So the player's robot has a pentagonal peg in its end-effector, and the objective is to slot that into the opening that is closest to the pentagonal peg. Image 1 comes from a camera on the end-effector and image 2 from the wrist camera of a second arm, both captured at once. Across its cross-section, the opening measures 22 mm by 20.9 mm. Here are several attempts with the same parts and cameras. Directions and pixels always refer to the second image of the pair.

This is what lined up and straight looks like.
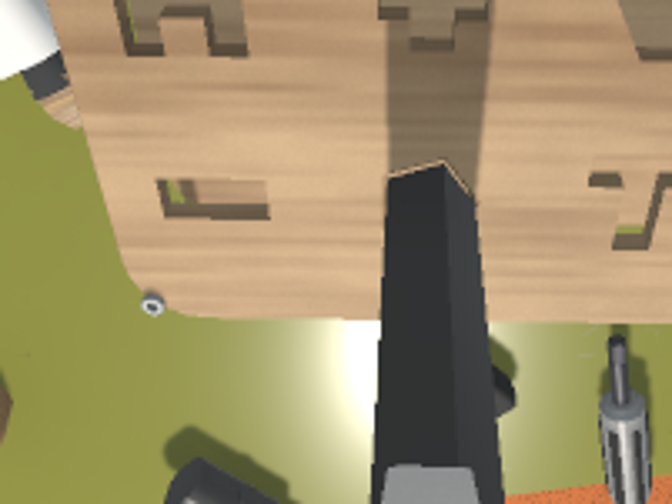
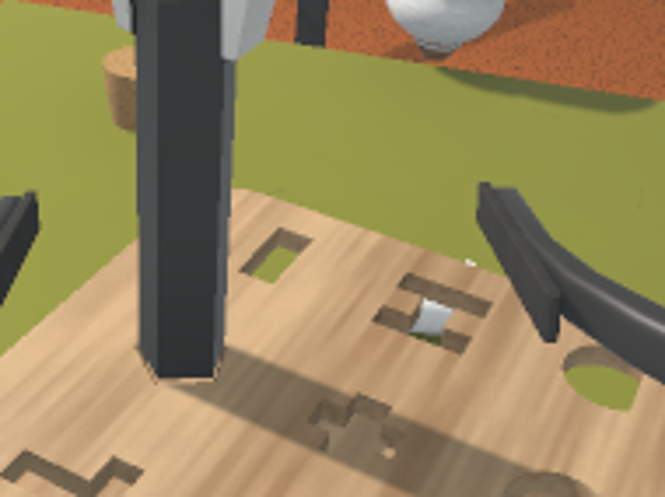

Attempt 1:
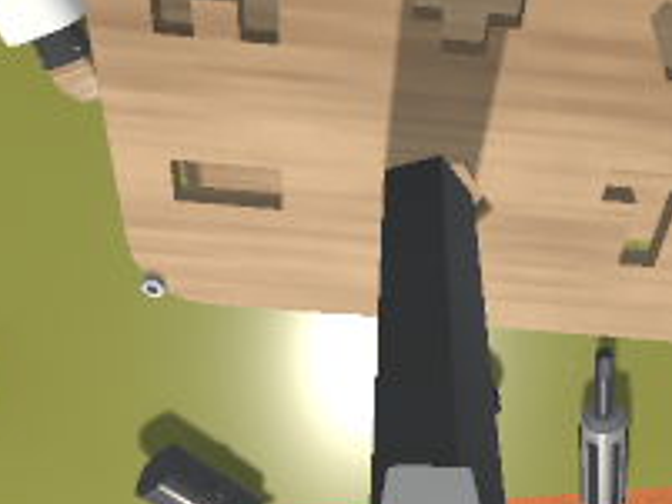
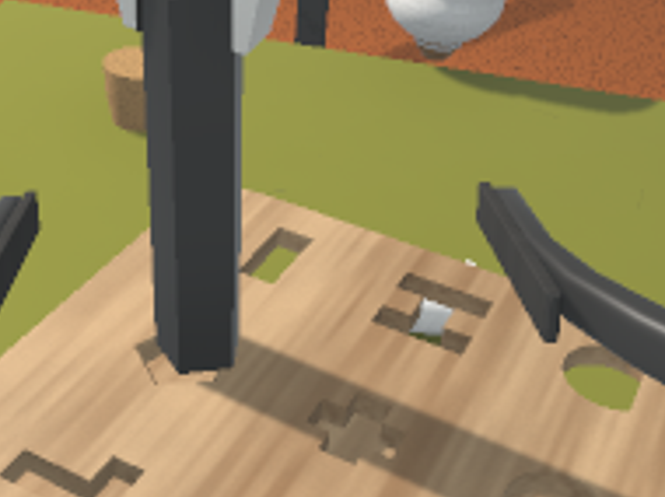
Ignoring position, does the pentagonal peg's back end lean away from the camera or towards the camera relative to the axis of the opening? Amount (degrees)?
0 degrees
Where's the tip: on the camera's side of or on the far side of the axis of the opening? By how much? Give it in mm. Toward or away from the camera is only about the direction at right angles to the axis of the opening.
2.5 mm to the far side
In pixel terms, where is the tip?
(200, 346)

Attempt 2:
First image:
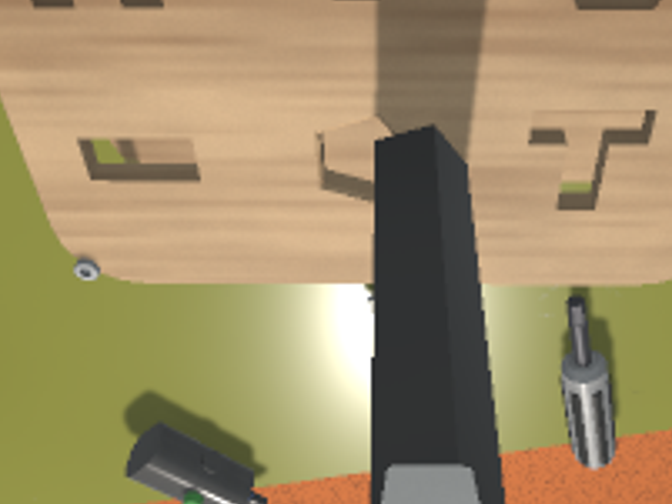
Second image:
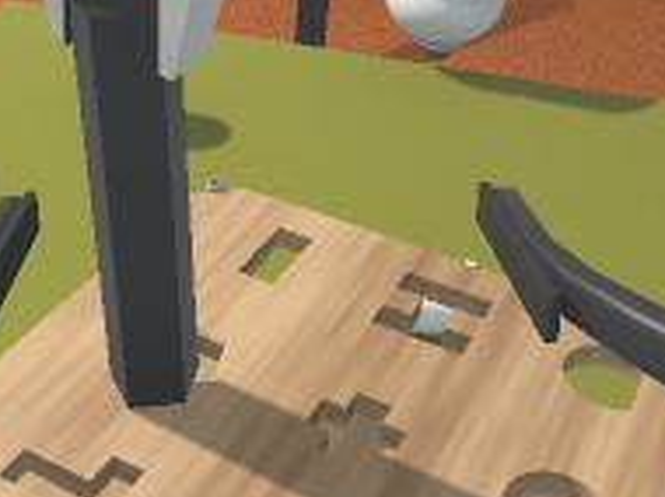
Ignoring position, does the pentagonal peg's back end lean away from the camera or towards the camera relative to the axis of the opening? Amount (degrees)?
1 degree away
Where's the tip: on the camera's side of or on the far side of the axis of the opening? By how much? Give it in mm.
10.2 mm to the camera's side
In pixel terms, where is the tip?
(155, 379)

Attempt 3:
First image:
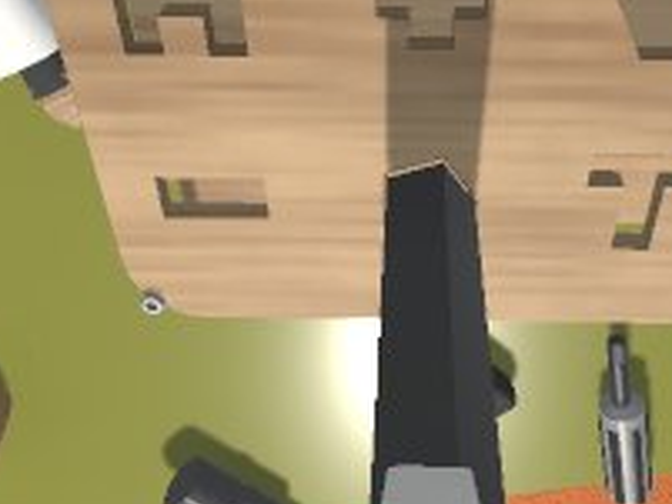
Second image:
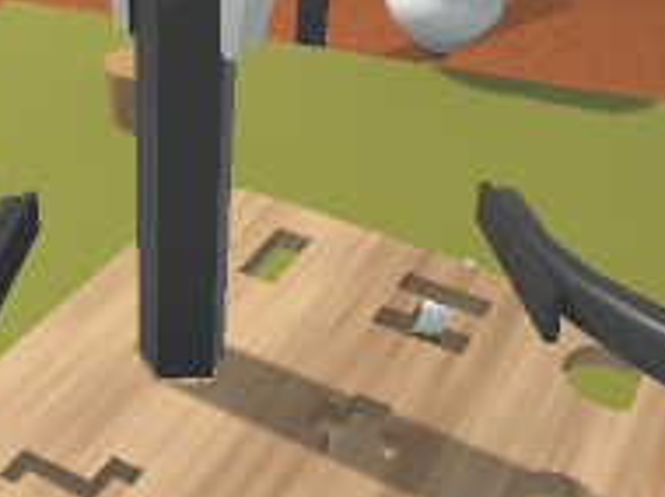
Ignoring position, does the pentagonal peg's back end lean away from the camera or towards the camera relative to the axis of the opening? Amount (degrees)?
0 degrees
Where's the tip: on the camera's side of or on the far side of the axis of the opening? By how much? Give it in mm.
0.0 mm
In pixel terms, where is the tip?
(182, 353)

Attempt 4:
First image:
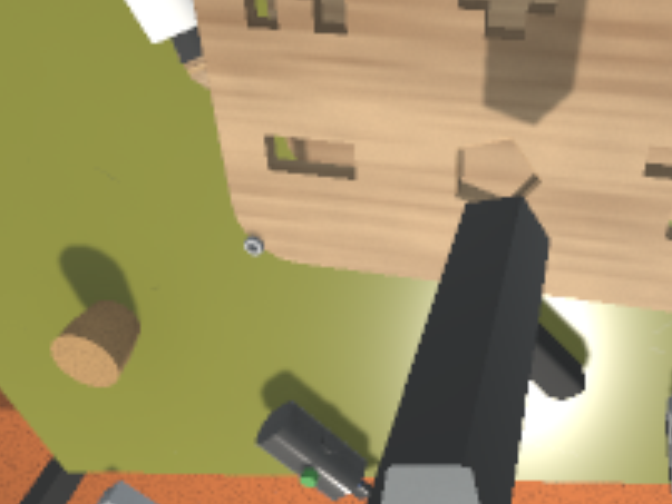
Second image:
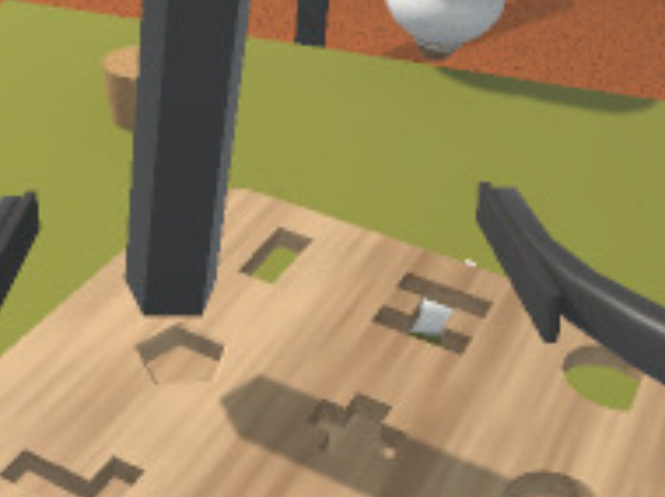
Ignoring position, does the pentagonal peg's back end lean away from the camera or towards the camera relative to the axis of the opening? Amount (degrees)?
2 degrees towards
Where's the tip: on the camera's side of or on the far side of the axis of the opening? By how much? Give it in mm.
4.3 mm to the camera's side
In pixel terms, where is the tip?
(171, 290)

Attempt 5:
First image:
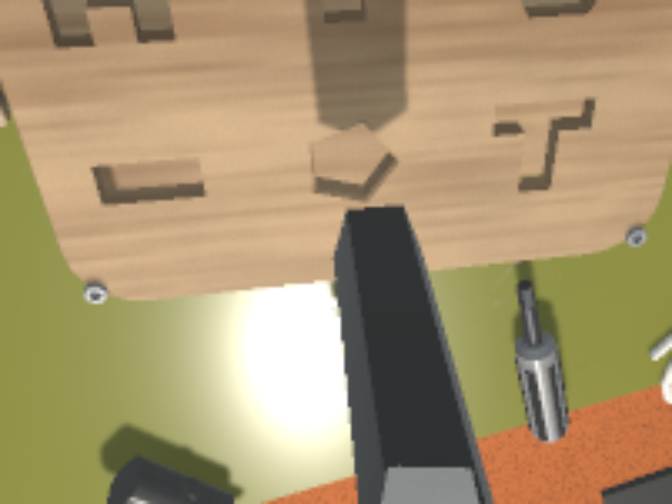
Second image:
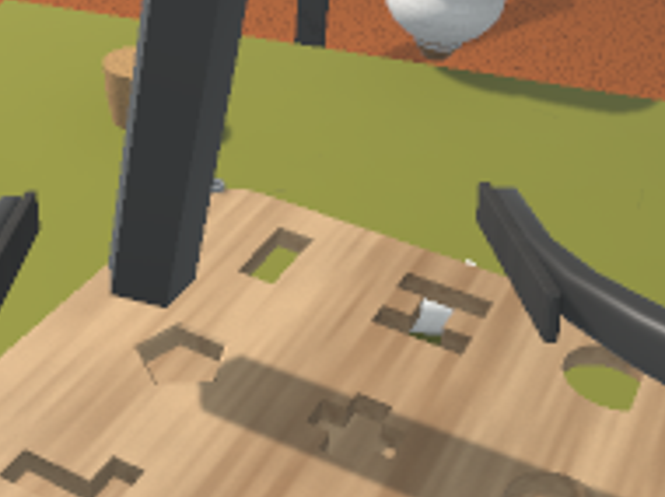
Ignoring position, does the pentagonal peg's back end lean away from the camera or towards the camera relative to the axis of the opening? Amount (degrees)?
1 degree towards
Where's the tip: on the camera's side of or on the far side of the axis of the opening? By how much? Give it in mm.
1.9 mm to the far side
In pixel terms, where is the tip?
(148, 278)
